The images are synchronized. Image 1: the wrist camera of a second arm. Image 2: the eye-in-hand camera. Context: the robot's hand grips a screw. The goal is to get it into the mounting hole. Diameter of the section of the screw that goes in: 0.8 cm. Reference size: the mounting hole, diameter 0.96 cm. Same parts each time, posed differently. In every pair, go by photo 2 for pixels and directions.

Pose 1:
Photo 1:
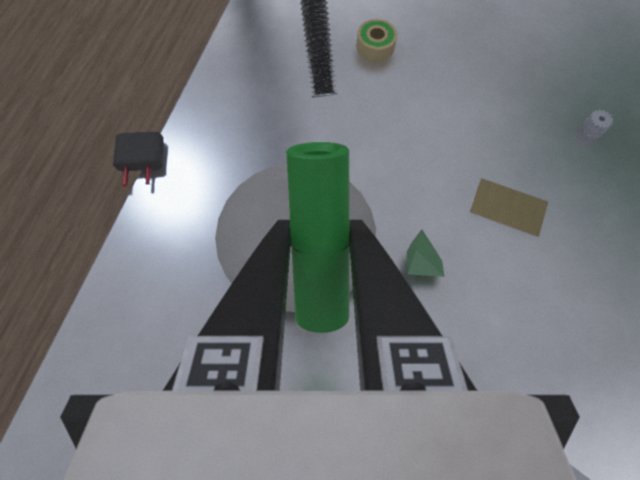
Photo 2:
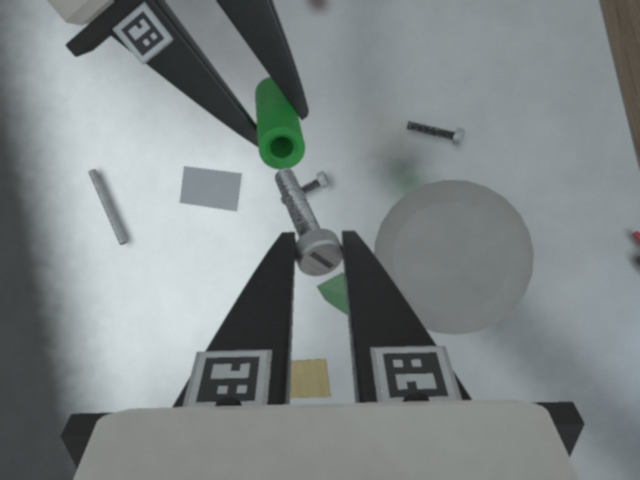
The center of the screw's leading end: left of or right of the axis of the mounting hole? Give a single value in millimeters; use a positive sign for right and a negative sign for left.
-0.6
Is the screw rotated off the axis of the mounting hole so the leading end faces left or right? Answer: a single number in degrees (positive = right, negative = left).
-9
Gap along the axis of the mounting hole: 14.6 mm

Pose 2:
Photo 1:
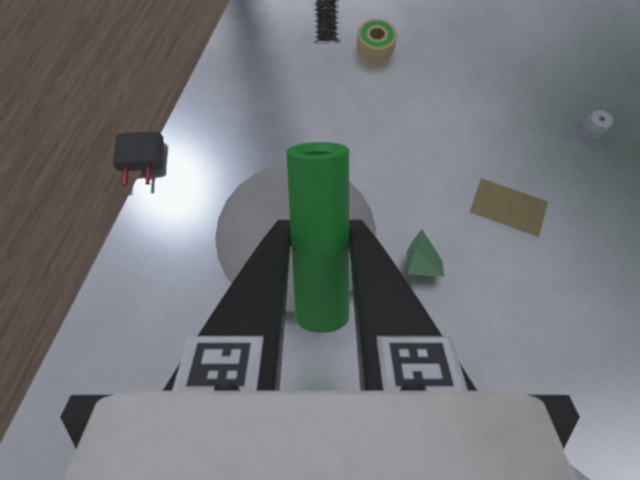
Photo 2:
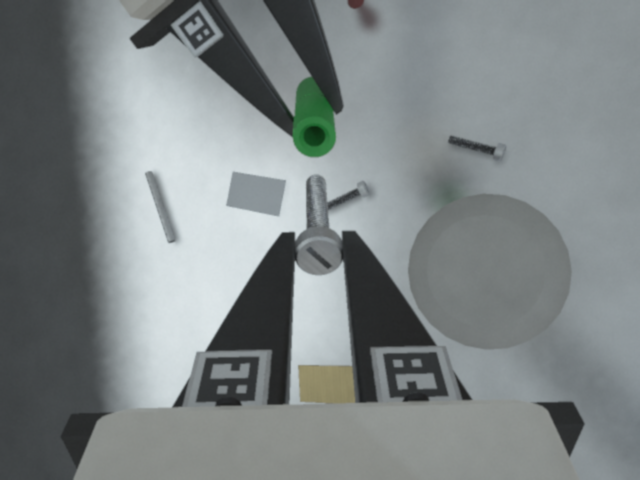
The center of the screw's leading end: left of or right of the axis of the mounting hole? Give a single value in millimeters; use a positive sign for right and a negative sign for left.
0.3
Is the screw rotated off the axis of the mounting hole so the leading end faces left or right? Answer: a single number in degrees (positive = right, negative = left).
-1
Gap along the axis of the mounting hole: 28.8 mm
